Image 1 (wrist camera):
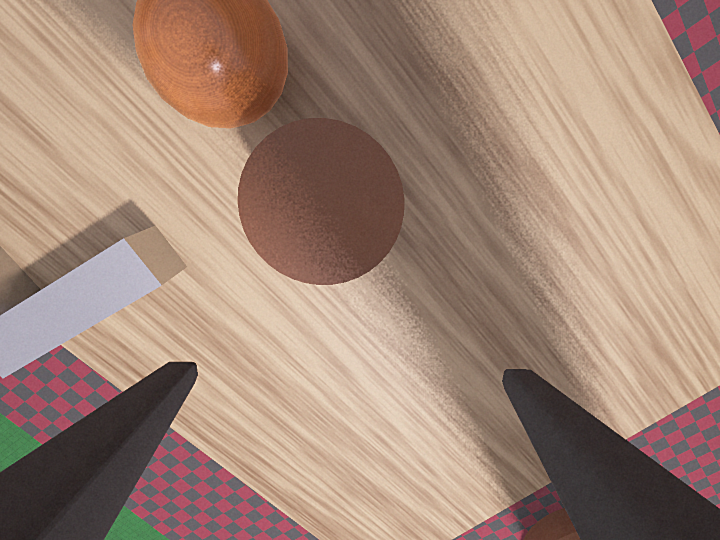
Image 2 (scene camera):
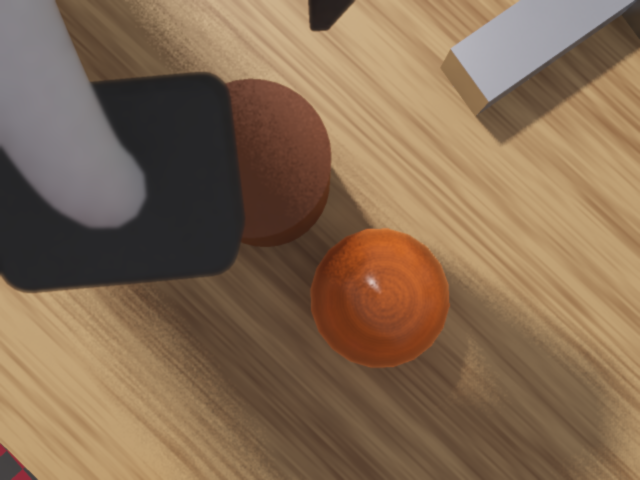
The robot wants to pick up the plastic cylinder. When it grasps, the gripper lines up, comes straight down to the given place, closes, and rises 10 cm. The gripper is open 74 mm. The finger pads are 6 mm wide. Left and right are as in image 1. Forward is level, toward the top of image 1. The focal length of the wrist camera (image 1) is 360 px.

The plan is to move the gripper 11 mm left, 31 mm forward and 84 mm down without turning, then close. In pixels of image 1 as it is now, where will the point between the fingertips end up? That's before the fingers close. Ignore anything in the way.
(328, 195)

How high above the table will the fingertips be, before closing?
43 mm

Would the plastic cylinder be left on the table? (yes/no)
no

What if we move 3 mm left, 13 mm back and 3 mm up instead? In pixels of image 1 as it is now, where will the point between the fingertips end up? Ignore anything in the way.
(339, 425)
